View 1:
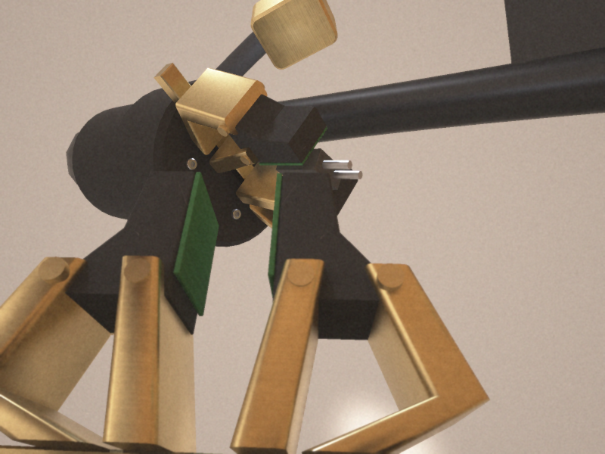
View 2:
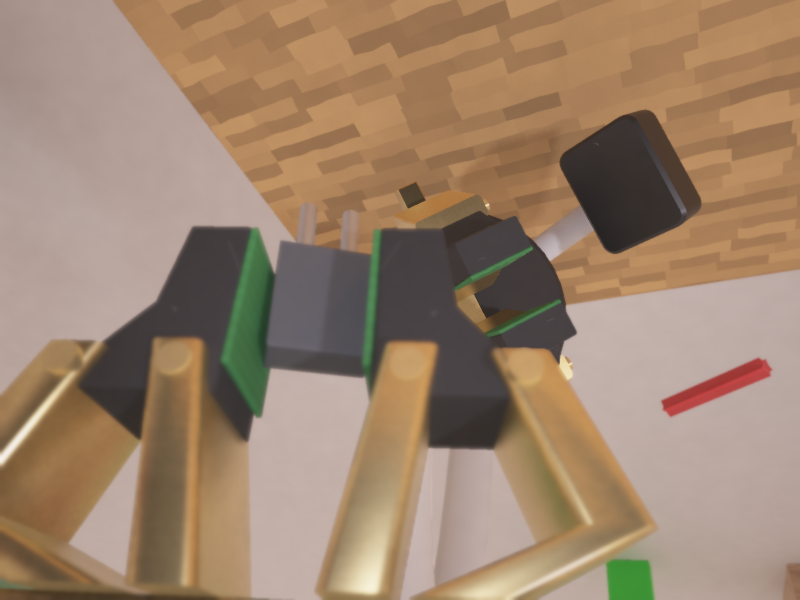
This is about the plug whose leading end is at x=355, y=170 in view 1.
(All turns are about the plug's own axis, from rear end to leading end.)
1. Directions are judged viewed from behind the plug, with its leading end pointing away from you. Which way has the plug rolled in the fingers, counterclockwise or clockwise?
Clockwise
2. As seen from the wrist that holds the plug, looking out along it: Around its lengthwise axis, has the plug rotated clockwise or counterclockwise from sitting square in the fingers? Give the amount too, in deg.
16.8° clockwise
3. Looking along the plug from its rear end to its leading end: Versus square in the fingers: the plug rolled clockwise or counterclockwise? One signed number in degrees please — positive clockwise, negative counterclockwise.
16.8
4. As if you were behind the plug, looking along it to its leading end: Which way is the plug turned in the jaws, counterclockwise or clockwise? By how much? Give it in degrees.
16.8° clockwise
